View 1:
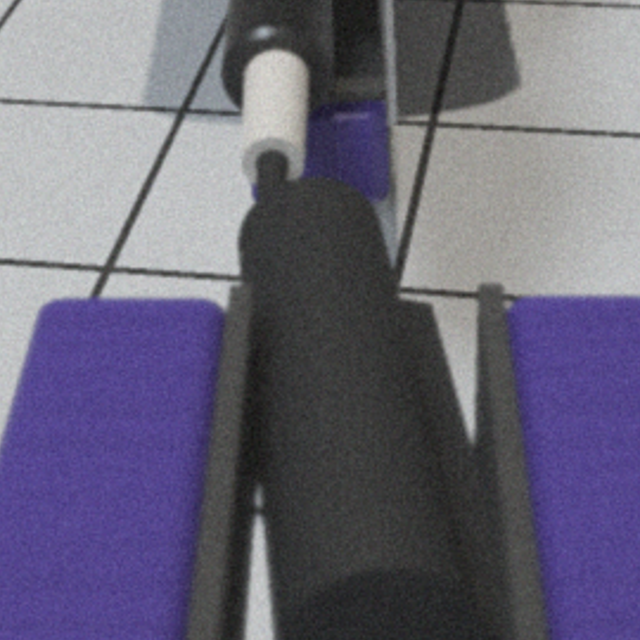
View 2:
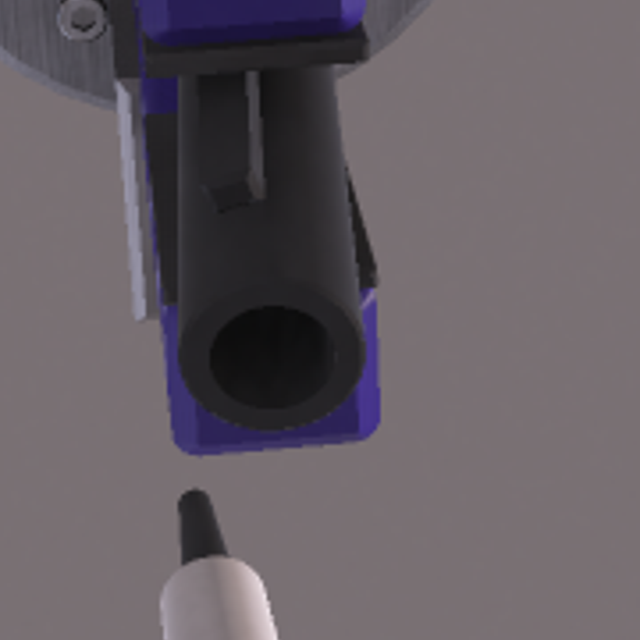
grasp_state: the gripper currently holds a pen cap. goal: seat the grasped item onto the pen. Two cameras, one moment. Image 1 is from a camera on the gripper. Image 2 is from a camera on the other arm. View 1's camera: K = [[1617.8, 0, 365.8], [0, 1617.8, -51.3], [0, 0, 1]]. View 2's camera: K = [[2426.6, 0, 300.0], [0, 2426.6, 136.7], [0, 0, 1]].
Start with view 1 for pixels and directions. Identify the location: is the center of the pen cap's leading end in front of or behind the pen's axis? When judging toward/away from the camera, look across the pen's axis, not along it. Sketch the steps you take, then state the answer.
View 1: leading end at (309, 238), pen at (269, 228)
View 2: leading end at (272, 358), pen at (194, 503)
Let g be the gap along the axis, d the offset away from view 1's camera, and s the offset to the right in view 1
s ≈ 3.2 mm
In view 1 it looks 0.6 mm out along the axis: 0.6 g + 0.8 d - 0.02 s = 0.6
In view 2 it looks 6.0 mm across the axis (right is positive): -1.0 d + 0.05 s = 6.0
Solving: g = 8.9 mm, d = -5.8 mm
So: In front

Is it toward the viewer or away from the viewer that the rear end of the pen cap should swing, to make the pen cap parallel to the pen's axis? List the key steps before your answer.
If it were straight, the pen cap would be seen about 37° from end-on
It's seen about 32° from end-on
Its rear end leans 37 - 32 = 5° toward the viewer, so its leading end points away from the viewer
So: Away

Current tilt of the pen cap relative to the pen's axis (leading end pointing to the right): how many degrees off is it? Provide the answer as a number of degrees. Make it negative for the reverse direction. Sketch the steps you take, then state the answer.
Leading end at (309, 238)
30 mm back along its center line: (356, 509)
If it were straight, that would be at (306, 552)
The difference has a component of 48.4 px to the right
At about 17.15 px/mm, that's 48.4 / 17.15 = 2.8 mm
Its rear end leans asin(2.8 / 30) = 5° that way, so its leading end points to the left
So: -5

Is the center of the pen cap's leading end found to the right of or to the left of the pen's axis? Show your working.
Leading end at (309, 238), pen at (269, 228)
Gap along the axis ≈ 8.9 mm
Pushed straight on, it lands at (310, 170)
Its miss has a component of 39.7 px to the right
Scale that way ≈ 12.38 px/mm
Offset = 39.7 / 12.38 = 3.2 mm
So: Right

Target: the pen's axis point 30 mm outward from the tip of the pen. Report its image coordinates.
(255, 508)

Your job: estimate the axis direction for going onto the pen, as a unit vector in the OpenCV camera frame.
[-0.02, -0.45, 0.89]

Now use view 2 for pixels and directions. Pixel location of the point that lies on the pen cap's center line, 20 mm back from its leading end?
(262, 181)

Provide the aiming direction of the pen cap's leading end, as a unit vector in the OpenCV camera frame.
[0.04, 0.50, -0.87]

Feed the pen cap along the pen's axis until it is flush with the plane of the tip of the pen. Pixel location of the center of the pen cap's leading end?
(293, 437)
